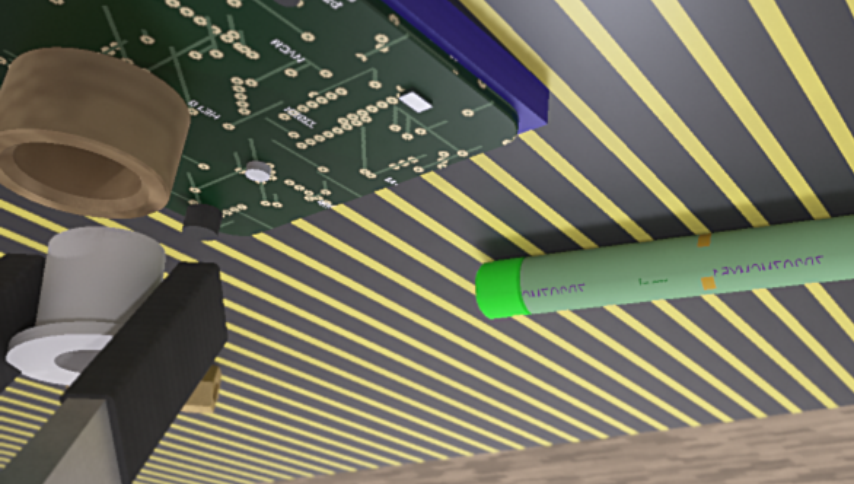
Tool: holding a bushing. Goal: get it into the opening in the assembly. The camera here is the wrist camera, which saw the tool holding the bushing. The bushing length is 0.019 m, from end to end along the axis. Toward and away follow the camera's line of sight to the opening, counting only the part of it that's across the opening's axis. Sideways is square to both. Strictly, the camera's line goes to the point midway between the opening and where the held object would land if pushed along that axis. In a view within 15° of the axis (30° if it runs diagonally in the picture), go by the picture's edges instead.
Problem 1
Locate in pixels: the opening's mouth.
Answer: (76, 179)
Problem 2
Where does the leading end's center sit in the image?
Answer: (108, 251)
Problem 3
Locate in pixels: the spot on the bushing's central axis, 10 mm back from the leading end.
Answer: (101, 306)
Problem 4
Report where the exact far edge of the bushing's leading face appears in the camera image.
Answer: (101, 272)
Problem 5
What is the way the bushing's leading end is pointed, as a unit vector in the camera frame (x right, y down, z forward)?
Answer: [-0.13, -0.88, 0.45]
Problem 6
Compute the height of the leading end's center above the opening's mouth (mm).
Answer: 6.4
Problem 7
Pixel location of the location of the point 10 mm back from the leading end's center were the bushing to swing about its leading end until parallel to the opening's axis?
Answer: (91, 306)
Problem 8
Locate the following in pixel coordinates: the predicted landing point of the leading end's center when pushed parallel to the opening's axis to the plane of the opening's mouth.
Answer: (118, 217)
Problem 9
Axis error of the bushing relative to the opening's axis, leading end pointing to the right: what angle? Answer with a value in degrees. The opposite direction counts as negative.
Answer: -7
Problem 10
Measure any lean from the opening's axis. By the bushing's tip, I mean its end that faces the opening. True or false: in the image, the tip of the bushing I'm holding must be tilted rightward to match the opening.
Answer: True
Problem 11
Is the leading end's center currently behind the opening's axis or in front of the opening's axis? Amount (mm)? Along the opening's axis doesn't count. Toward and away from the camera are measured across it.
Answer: 10.0 mm behind
